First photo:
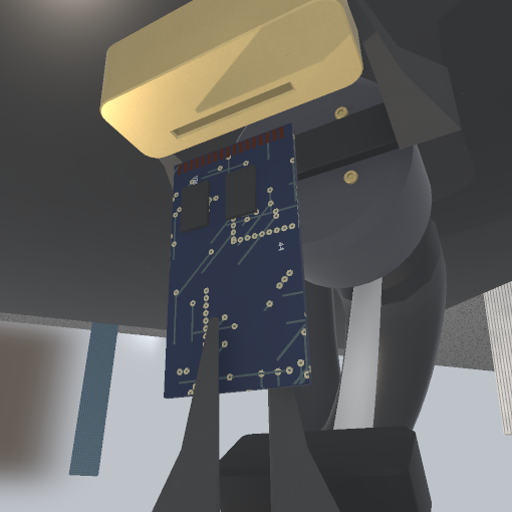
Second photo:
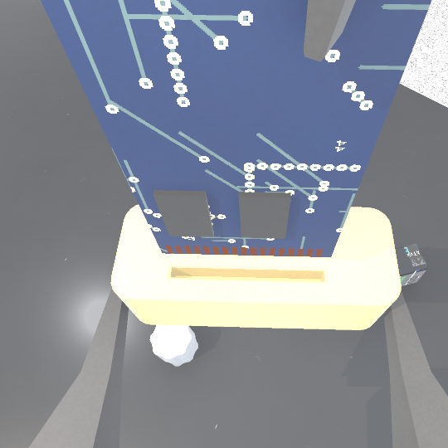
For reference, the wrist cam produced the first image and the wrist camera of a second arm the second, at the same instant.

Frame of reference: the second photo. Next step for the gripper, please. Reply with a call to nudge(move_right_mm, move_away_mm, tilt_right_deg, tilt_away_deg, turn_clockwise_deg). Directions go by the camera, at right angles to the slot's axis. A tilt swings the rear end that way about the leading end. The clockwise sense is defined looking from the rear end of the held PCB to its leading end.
nudge(0.0, 0.3, 0, 0, 0)
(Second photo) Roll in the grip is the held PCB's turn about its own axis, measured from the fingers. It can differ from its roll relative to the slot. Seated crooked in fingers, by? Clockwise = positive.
-27°
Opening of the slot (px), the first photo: [229, 112]
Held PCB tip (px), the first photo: [230, 146]
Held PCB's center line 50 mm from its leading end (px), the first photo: [231, 317]
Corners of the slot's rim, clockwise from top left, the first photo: [172, 132], [289, 83], [293, 90], [177, 137]
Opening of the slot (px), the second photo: [247, 273]
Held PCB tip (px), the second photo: [246, 252]
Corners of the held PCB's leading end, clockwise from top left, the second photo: [163, 247], [330, 251], [331, 257], [162, 254]
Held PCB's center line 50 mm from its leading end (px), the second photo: [236, 38]
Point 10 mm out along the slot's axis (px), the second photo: [246, 255]
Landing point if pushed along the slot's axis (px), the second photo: [247, 274]
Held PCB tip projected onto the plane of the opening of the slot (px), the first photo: [230, 113]
